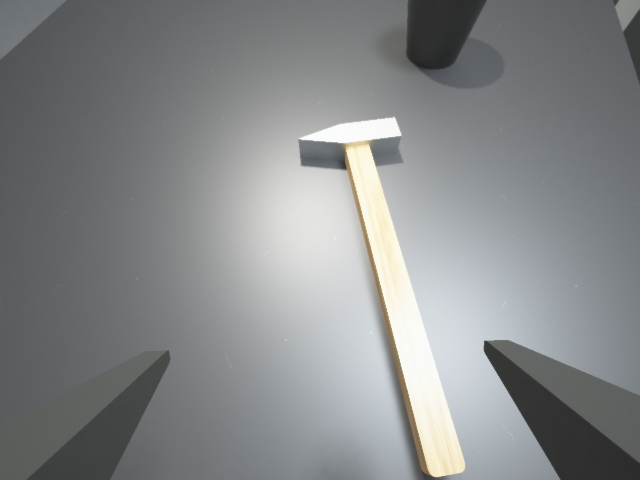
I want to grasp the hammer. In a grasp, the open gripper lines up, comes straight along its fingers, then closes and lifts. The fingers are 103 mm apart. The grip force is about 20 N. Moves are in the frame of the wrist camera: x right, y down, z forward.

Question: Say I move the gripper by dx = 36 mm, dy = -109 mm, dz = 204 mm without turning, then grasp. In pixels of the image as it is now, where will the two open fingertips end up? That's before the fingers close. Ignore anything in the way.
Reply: (305, 161) and (418, 157)

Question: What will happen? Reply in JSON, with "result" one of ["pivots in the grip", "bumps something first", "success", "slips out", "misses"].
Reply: {"result": "success"}

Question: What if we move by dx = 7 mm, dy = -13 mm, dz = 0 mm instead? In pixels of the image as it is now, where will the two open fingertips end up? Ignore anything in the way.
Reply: (190, 313) and (503, 303)

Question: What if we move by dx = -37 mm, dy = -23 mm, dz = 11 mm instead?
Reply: (81, 282) and (367, 272)

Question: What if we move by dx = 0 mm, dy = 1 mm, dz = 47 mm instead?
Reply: (213, 324) and (436, 316)

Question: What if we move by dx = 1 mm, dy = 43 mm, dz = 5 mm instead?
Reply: (178, 475) and (478, 466)

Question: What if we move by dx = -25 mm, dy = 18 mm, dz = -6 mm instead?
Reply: (81, 418) and (412, 408)

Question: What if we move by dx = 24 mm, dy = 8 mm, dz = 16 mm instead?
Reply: (251, 362) and (528, 354)

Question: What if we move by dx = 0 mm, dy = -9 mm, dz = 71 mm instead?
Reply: (226, 294) and (421, 288)
